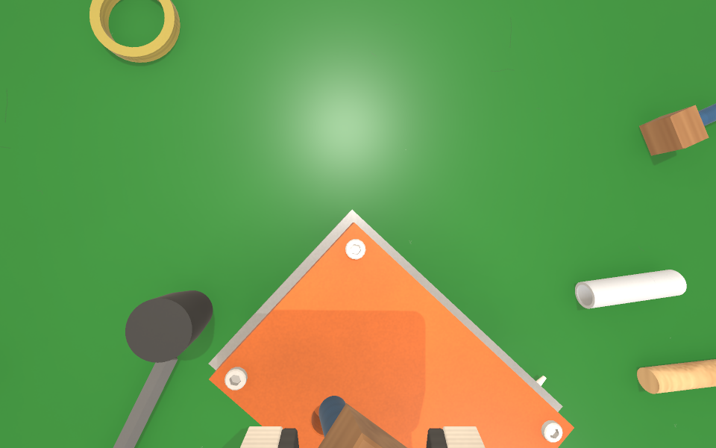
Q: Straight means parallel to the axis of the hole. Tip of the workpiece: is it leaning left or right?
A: Left.
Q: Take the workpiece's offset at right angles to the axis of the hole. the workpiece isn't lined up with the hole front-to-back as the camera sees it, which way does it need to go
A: back, away from the camera
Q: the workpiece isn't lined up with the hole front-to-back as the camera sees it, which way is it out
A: forward, toward the camera
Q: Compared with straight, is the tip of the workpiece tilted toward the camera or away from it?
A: The tip is tilted 10° away from the camera.
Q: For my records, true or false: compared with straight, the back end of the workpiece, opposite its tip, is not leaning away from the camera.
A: True
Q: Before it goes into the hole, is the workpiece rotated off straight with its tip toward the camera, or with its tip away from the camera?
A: It's rotated with its tip away from the camera.
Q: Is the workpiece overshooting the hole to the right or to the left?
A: right
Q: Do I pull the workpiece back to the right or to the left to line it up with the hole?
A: left
